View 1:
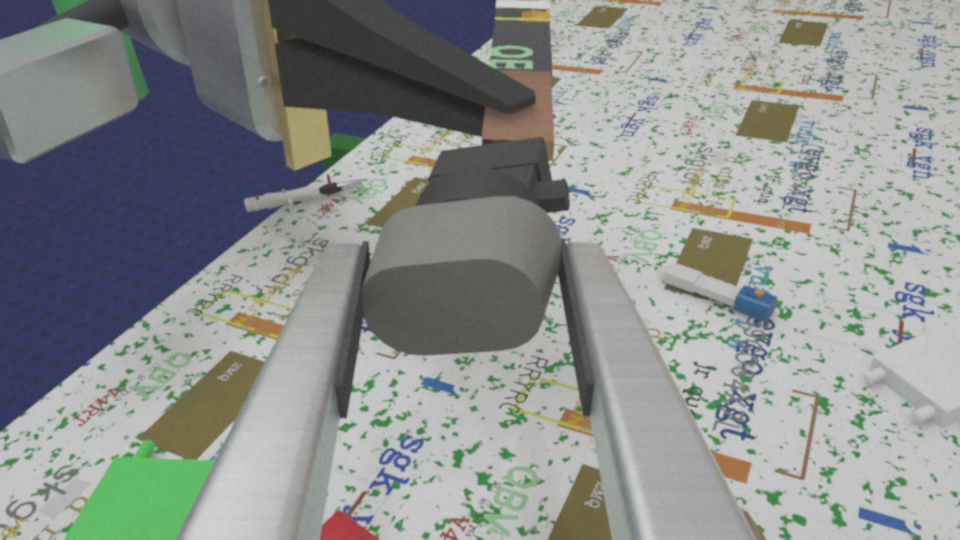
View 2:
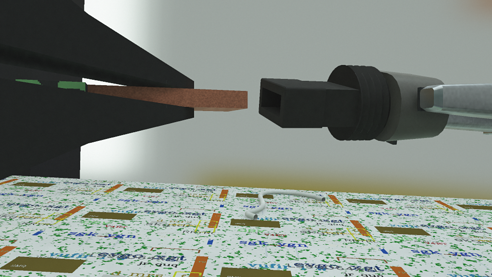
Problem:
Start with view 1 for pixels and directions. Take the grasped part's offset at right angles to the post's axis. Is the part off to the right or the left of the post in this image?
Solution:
The left
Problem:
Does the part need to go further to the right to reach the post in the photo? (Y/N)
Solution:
Y
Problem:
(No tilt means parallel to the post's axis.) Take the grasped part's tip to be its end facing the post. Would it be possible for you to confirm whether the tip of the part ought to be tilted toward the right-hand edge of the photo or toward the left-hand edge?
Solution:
It ought to be tilted toward the left-hand edge.
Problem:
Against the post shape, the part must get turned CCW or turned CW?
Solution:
CW
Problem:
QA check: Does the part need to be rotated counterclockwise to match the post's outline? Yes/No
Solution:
No
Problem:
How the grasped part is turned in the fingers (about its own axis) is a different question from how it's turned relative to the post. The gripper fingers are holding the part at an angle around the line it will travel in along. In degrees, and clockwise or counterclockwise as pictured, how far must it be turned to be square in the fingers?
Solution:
13 degrees, clockwise
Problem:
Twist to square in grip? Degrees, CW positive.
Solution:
+13°
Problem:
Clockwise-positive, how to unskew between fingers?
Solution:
+13°
